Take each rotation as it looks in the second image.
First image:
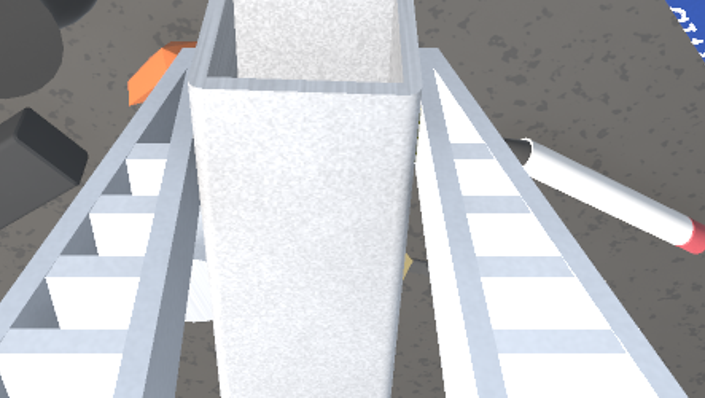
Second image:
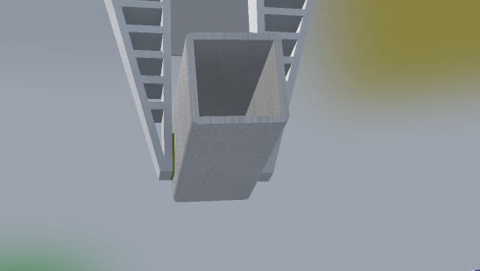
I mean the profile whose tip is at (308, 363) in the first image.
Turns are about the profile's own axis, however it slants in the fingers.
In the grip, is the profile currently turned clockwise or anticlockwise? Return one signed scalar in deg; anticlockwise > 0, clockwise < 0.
3

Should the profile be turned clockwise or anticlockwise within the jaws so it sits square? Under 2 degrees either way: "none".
Clockwise
